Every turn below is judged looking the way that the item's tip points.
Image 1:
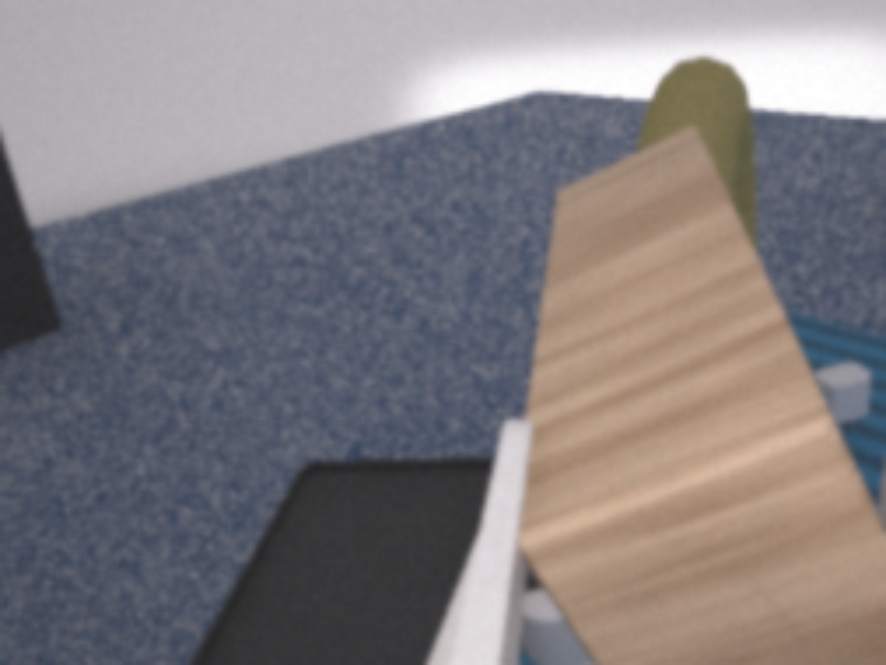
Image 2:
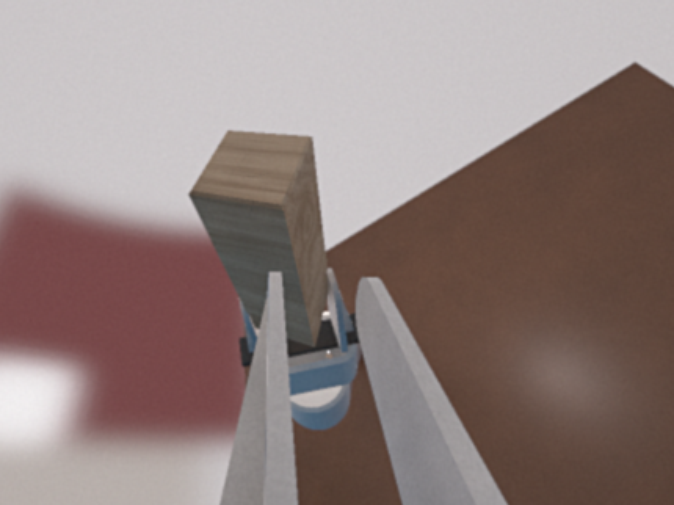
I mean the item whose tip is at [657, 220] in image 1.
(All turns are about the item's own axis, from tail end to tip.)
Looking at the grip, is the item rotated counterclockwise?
Yes
